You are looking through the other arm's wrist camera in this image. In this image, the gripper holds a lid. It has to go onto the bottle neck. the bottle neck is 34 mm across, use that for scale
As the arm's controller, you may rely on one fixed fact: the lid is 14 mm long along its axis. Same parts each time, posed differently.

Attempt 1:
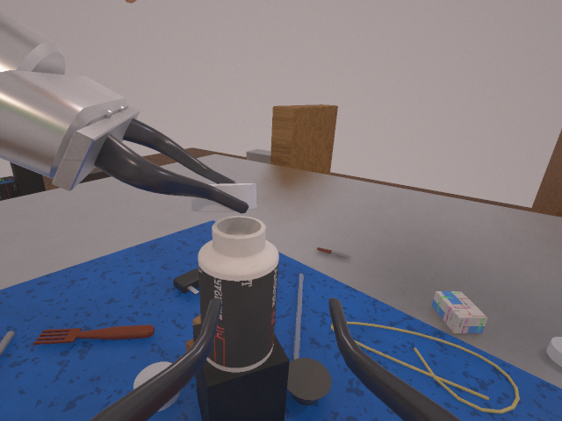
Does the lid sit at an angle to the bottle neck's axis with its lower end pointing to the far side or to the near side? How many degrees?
15 degrees to the near side

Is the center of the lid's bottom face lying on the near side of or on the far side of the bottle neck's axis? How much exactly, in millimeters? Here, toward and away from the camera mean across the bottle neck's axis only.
5 mm to the near side
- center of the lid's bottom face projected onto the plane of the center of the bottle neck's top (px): (224, 229)

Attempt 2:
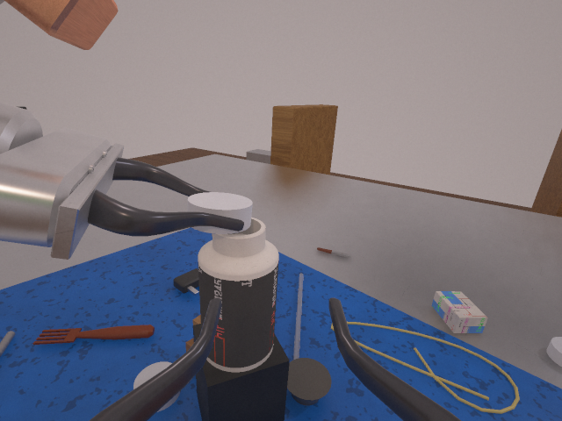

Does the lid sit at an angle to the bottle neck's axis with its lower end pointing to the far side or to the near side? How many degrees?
4 degrees to the near side

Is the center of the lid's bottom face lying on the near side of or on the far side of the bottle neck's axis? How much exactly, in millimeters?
3 mm to the near side
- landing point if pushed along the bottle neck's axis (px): (219, 227)

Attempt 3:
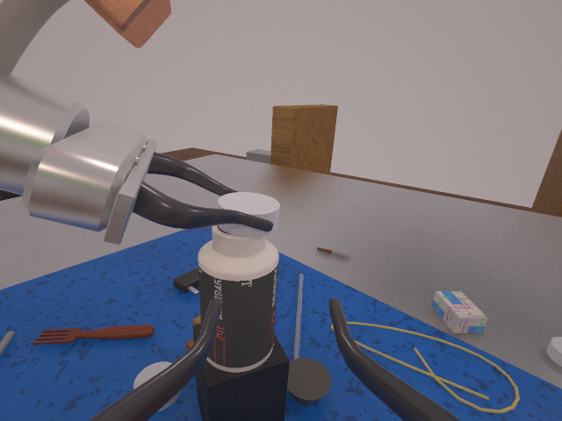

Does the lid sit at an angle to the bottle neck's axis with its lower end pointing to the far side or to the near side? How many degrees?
1 degree to the far side

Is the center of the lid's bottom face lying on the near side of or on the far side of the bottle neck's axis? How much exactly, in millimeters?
1 mm to the far side
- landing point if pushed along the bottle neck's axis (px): (247, 225)

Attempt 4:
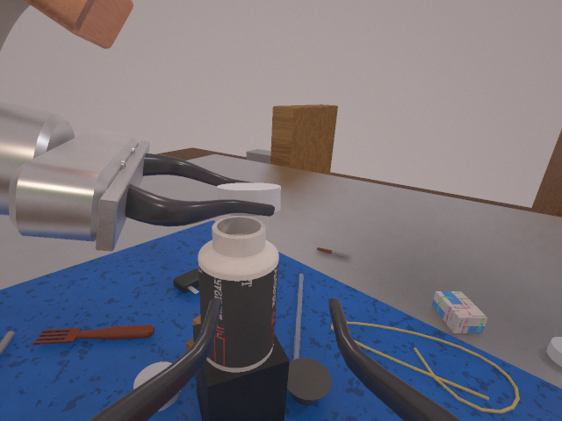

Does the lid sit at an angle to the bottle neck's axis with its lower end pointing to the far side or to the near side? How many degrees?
10 degrees to the near side

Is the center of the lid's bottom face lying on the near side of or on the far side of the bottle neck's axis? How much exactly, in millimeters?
3 mm to the near side
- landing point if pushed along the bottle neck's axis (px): (248, 227)

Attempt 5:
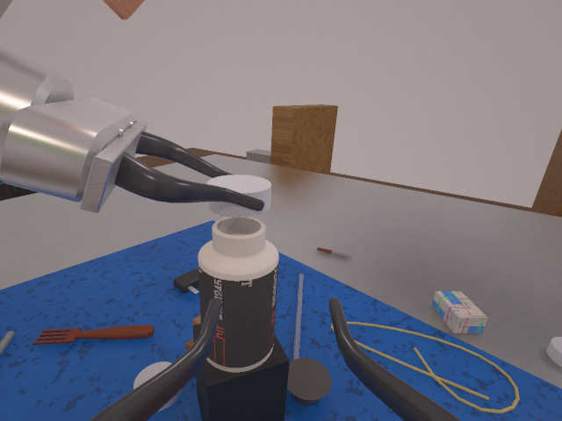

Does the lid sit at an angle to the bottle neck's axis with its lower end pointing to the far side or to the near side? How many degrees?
0 degrees

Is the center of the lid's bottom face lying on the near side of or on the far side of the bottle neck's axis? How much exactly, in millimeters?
0 mm
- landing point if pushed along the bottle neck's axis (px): (239, 225)

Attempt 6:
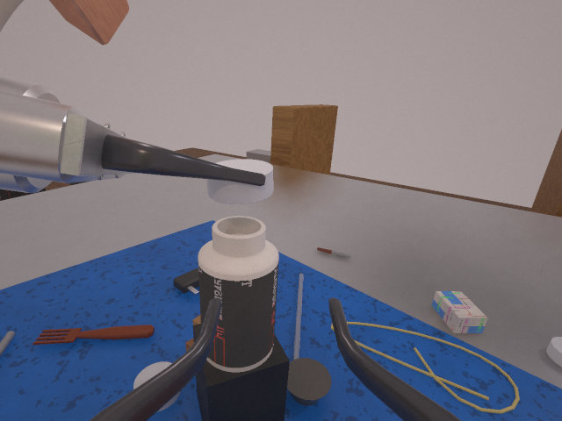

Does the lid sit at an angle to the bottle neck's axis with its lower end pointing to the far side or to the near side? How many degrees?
3 degrees to the far side

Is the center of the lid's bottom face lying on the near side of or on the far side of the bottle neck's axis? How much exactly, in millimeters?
4 mm to the near side
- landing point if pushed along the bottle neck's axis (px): (240, 228)

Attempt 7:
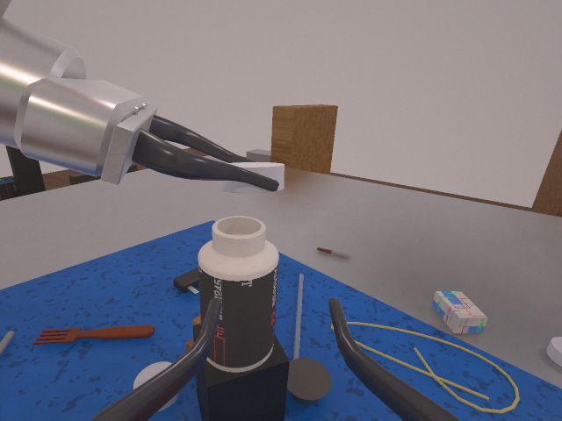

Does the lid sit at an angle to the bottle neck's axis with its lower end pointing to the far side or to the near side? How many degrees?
9 degrees to the near side

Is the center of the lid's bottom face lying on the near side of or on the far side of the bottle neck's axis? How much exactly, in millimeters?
1 mm to the far side
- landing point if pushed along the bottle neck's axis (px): (251, 225)

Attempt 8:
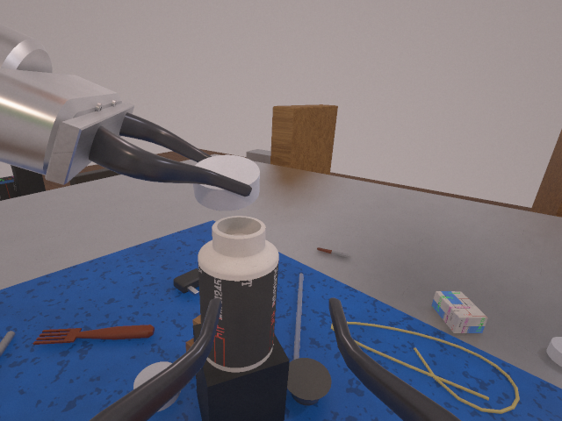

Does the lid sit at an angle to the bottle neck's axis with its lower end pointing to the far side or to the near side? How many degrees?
16 degrees to the far side

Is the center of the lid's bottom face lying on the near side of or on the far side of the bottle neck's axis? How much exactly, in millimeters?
1 mm to the near side
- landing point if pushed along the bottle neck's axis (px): (227, 226)
